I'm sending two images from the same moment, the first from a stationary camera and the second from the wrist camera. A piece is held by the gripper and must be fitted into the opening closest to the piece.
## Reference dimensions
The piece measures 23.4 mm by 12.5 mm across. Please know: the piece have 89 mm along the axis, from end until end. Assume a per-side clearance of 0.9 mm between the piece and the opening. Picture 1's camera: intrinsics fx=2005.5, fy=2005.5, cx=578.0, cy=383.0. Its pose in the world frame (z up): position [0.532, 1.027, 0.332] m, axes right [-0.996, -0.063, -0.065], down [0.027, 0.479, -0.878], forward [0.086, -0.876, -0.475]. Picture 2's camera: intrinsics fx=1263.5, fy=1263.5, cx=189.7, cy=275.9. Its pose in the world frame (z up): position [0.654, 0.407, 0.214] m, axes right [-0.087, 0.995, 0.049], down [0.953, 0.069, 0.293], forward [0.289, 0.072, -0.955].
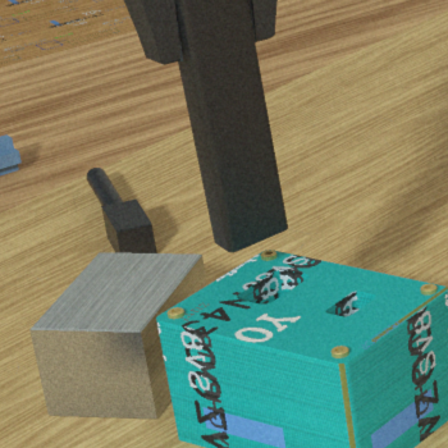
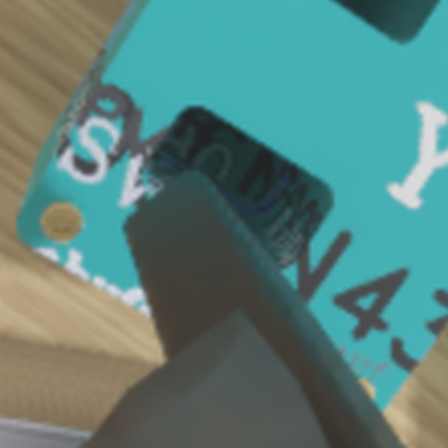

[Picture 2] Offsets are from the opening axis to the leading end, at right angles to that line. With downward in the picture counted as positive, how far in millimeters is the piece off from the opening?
+5 mm
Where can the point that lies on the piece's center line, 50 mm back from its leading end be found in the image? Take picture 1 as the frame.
(225, 99)
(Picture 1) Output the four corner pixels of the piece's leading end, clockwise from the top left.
(211, 241), (271, 216), (290, 228), (231, 254)
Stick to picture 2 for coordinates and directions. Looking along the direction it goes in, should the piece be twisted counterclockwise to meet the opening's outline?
Yes.
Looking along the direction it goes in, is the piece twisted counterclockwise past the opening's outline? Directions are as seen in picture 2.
No.
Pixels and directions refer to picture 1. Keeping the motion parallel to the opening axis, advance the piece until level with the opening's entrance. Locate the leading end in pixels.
(258, 281)
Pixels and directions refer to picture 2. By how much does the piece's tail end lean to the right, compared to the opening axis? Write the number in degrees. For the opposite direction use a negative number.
5.2
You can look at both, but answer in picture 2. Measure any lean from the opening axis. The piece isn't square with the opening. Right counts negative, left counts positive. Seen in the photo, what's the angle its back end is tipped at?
-5.2°
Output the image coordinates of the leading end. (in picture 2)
(212, 264)
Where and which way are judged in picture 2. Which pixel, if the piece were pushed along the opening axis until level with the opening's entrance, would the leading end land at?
(204, 228)
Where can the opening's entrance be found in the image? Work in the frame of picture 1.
(273, 286)
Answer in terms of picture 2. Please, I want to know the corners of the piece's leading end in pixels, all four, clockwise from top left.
(115, 225), (195, 162), (305, 301), (228, 361)
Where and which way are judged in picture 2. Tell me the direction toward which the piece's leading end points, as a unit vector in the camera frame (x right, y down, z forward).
[-0.14, -0.30, 0.94]
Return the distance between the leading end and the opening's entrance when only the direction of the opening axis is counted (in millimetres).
17 mm
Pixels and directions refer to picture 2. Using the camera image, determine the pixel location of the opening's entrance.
(238, 189)
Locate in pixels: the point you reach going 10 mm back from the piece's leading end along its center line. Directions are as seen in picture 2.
(225, 289)
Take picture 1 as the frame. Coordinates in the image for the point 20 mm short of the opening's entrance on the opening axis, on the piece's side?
(265, 232)
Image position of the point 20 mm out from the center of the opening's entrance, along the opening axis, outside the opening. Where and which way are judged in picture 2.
(252, 226)
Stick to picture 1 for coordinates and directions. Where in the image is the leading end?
(251, 234)
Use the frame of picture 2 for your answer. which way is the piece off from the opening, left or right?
left
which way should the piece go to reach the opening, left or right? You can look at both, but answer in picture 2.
right
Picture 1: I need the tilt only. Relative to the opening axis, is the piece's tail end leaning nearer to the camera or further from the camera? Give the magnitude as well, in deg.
nearer, 5.0°
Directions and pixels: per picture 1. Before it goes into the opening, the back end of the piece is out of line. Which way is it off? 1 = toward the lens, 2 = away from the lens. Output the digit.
1
